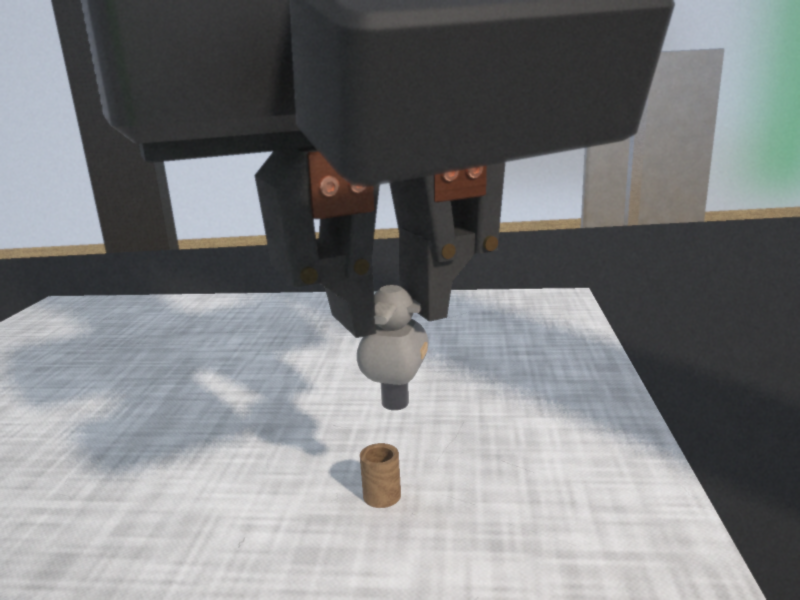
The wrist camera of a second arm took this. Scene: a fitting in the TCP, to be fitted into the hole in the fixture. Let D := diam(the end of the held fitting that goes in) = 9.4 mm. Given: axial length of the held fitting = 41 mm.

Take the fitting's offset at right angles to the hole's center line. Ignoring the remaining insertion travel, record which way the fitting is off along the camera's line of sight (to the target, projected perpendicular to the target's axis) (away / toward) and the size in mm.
Toward, 11 mm
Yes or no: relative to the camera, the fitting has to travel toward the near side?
No
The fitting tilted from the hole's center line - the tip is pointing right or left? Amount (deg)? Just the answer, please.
left, 1 degree
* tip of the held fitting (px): (395, 403)
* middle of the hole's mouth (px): (379, 453)
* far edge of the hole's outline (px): (378, 446)
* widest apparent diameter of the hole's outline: 28 px
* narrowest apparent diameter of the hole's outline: 16 px
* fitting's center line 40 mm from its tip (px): (391, 292)
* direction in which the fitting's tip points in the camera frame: [0.03, 0.93, 0.37]
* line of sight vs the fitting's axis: 59 degrees
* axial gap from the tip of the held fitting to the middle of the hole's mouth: 0.026 m
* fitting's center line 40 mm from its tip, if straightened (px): (388, 291)
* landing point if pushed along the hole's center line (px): (399, 469)
